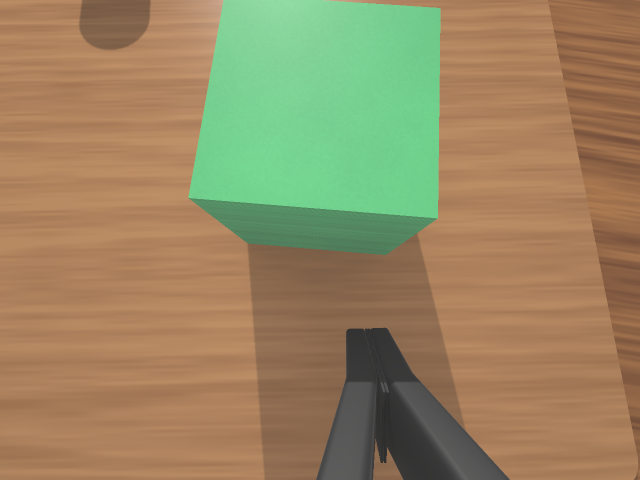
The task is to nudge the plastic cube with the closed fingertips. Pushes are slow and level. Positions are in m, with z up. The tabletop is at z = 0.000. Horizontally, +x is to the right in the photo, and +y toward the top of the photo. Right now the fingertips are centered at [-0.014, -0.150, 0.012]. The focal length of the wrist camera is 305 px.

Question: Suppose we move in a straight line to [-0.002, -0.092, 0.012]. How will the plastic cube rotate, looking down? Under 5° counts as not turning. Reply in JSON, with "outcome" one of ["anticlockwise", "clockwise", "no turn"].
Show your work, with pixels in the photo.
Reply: The push goes from [366, 357] to [395, 200].
In the photo, it goes mostly up.
The center of mass is at [322, 152]. Projected to the push's height, it's at [322, 172].
The push's line passes right of the center of mass.
Pushing up, right of the center of mass, turns it counterclockwise.
Answer: {"outcome": "anticlockwise"}
